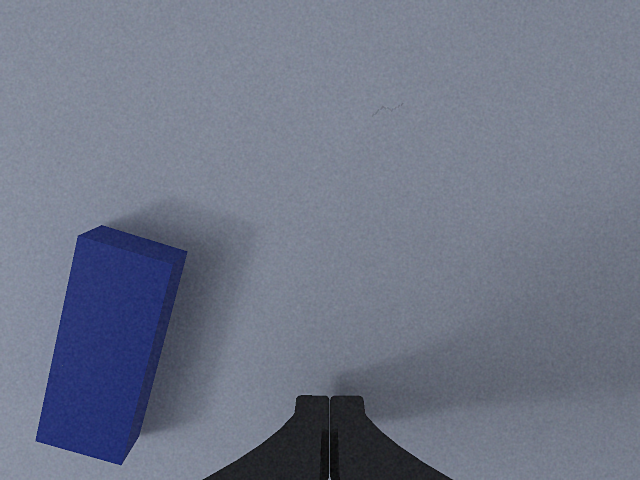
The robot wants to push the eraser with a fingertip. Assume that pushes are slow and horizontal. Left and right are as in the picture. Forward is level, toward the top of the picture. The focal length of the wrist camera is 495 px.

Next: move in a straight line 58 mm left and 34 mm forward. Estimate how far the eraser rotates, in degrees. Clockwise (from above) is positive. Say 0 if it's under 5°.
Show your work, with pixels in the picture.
The push goes from (329, 418) to (97, 293).
In the picture, it goes mostly left.
The center of mass is at (111, 346).
The push's line passes above the center of mass.
Pushing left, above the center of mass, turns it counterclockwise.
Answer: -37
